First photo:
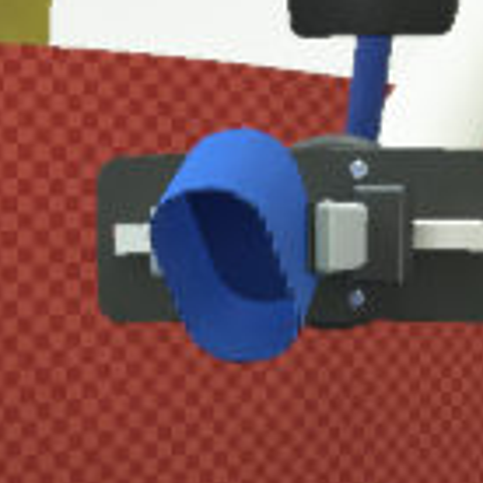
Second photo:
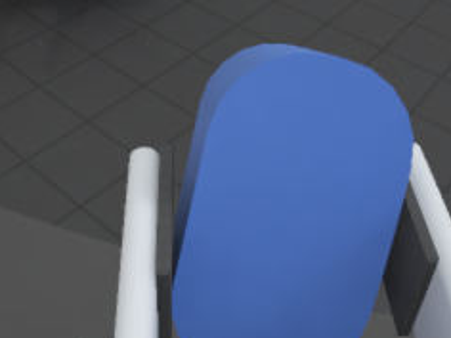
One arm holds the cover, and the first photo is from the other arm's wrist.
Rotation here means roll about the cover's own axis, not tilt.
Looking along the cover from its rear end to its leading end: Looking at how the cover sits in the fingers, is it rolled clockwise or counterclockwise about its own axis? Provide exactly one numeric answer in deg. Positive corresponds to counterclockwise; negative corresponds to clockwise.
-12
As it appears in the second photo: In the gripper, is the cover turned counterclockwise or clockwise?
clockwise
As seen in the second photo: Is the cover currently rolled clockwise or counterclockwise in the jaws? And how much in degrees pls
12° clockwise
